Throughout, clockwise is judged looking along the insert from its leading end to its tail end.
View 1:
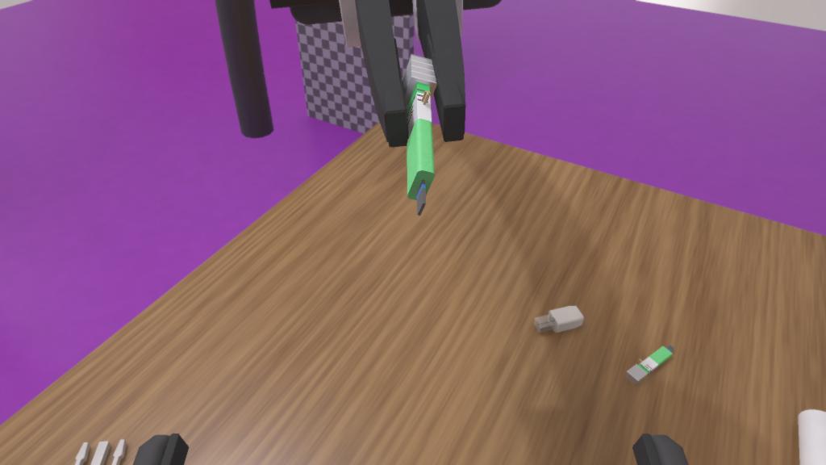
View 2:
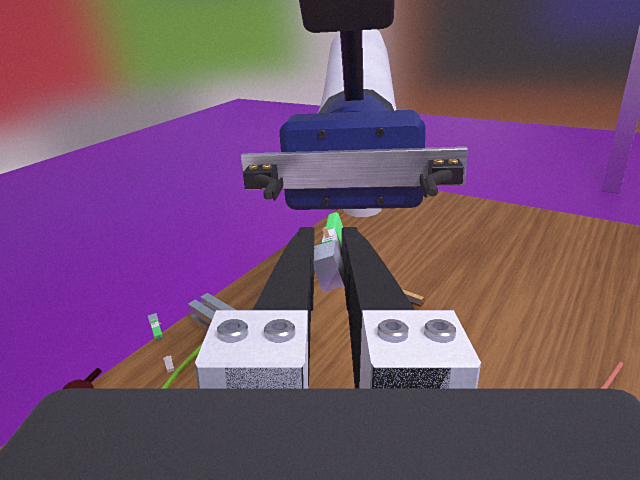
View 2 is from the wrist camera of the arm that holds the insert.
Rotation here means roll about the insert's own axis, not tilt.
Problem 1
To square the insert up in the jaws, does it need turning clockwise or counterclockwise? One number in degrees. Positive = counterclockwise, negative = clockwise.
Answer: 20

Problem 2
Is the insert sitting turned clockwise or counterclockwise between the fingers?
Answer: Clockwise
